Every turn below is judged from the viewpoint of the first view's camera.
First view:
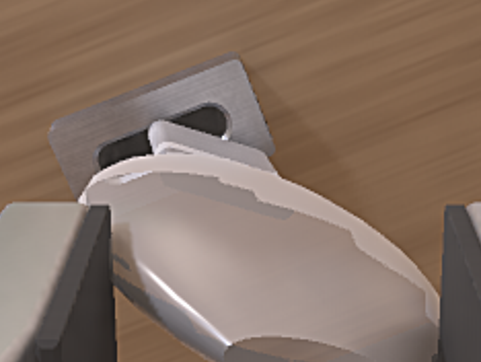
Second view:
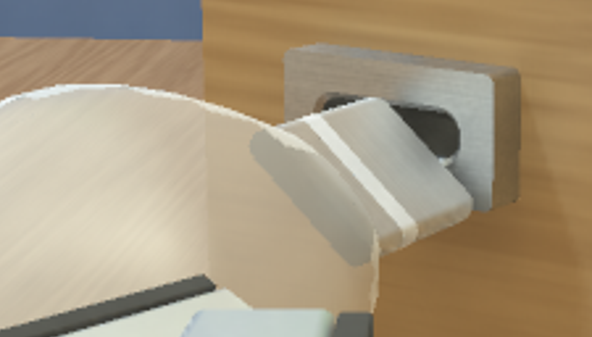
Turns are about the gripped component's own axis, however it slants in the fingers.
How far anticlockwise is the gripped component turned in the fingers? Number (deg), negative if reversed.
-20
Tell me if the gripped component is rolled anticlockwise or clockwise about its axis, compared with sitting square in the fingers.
Clockwise
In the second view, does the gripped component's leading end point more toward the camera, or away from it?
Away
